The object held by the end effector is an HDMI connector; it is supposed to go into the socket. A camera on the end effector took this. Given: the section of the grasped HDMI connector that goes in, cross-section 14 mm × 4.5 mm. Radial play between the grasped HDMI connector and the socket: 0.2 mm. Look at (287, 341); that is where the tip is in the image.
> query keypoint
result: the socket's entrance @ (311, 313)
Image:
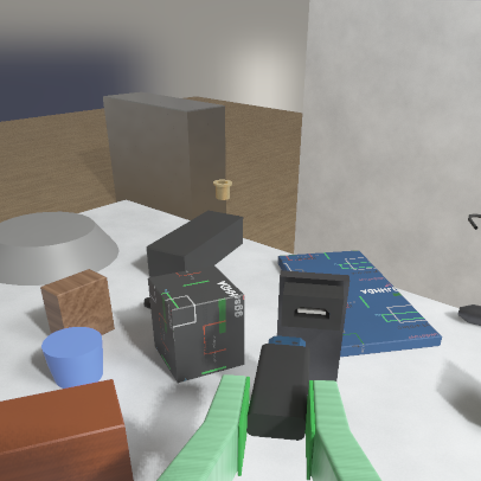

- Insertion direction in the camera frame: [0.10, -0.53, 0.84]

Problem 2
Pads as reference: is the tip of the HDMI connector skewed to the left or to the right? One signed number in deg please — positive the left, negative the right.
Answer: -2.8
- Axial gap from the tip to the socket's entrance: 17 mm
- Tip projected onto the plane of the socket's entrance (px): (290, 318)

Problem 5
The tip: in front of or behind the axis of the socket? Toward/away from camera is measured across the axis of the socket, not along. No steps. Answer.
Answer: Behind

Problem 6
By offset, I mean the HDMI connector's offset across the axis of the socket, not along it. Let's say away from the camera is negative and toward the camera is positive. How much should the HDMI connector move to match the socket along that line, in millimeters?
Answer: +4 mm
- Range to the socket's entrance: 20.8 cm

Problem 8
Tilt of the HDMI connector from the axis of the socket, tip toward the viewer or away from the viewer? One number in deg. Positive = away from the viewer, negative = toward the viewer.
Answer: 0.0
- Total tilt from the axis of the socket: 0.0°
